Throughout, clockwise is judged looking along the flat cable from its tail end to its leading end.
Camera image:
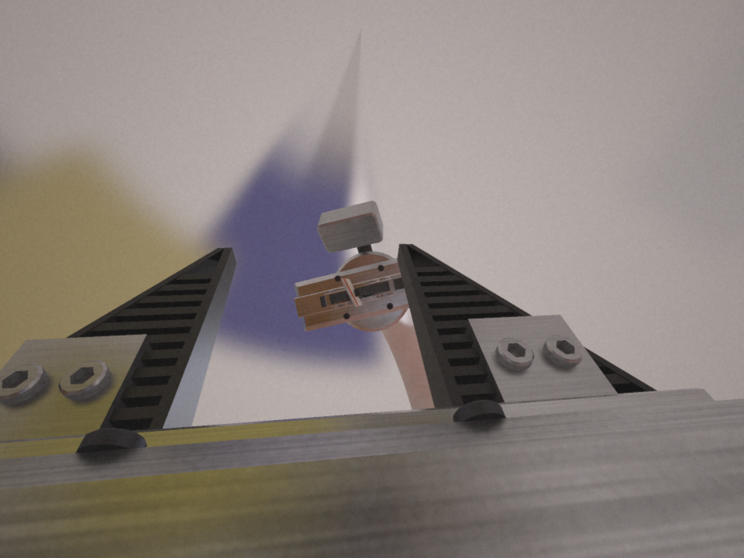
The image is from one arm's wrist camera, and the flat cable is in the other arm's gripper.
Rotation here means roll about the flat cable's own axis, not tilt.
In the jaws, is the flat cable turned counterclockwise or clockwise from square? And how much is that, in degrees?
Clockwise, 14°
